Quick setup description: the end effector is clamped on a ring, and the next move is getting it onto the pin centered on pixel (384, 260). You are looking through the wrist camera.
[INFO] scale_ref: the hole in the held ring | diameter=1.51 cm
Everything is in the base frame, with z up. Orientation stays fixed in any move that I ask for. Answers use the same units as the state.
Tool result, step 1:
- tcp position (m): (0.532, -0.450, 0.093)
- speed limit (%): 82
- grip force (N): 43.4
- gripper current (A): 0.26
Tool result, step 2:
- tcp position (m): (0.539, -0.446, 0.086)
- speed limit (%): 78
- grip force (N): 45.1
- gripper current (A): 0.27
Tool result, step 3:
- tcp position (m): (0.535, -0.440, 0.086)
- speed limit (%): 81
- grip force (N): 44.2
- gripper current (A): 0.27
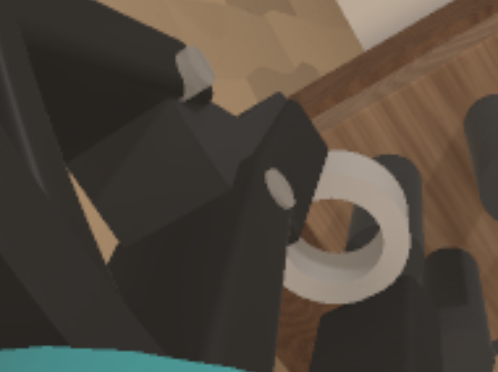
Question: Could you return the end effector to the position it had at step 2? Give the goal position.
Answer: (0.539, -0.446, 0.086)
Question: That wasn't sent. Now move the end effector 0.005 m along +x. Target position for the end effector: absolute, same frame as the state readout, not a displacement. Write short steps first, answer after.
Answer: Now at (0.535, -0.440, 0.086)
Move by (0.005, 0.000, 0.000)
x: 0.535 + 0.005 = 0.540
y: -0.440 + 0.000 = -0.440
z: 0.086 + 0.000 = 0.086
Answer: (0.540, -0.440, 0.086)
